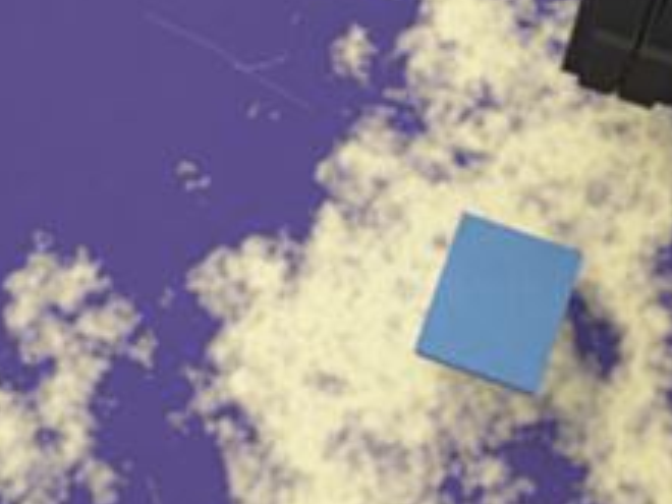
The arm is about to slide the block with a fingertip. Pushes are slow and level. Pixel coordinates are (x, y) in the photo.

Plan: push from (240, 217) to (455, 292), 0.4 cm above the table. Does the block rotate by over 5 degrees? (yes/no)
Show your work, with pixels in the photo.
In the photo, it goes mostly right.
The center of mass is at (497, 305).
The push's line passes through the center of mass.
Pushing right, through the center of mass, slides it with almost no turn.
Answer: no
